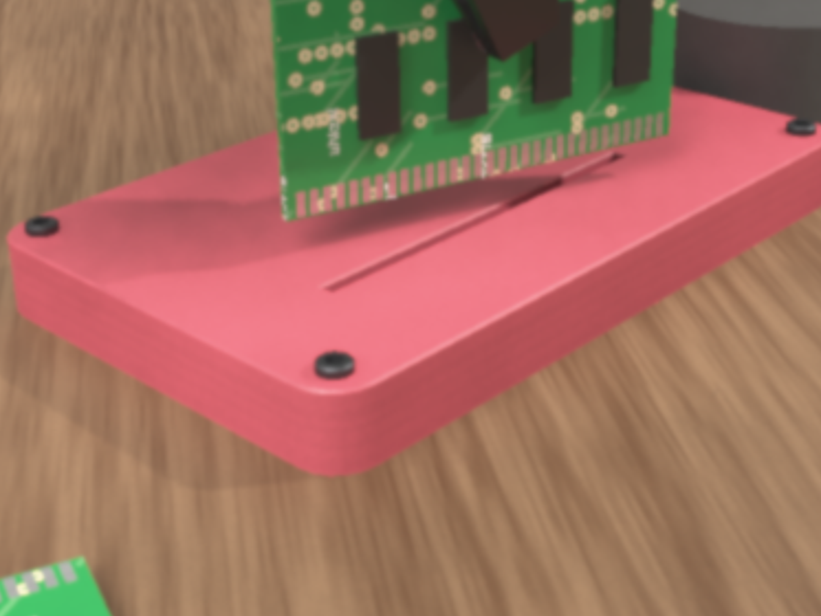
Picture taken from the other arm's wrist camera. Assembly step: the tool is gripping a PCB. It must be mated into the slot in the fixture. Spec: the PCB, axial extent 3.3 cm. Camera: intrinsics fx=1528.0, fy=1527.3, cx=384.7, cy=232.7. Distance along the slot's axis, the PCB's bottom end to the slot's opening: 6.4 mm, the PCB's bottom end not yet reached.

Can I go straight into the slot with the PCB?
No. Turn the PCB 18° anticlockwise, as seen from its tail end. Then slide it straight in.
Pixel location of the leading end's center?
(486, 174)
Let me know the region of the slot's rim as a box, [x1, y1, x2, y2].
[323, 153, 622, 290]
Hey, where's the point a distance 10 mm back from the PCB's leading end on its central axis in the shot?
(487, 109)
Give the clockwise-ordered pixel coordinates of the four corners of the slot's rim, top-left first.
(323, 285), (611, 153), (622, 156), (335, 290)
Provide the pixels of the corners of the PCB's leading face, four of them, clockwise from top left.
(290, 216), (656, 133), (663, 136), (294, 220)
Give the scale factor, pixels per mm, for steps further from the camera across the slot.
2.7
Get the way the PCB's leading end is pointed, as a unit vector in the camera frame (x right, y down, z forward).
[0.02, 0.91, 0.41]
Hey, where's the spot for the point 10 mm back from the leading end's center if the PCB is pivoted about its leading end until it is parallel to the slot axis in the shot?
(487, 109)
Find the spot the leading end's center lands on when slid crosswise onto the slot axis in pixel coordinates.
(486, 174)
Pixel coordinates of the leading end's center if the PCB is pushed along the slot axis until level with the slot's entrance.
(486, 215)
